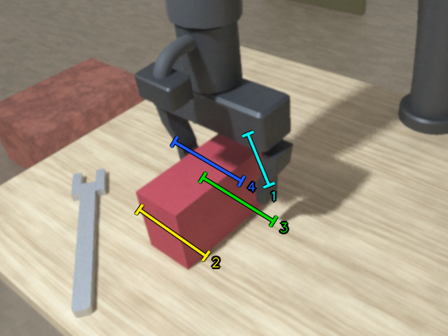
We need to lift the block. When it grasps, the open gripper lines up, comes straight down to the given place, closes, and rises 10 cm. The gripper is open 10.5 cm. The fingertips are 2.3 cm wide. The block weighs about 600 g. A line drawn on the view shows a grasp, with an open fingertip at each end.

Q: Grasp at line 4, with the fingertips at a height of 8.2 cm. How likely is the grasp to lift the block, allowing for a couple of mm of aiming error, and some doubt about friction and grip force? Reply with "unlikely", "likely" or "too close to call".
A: unlikely
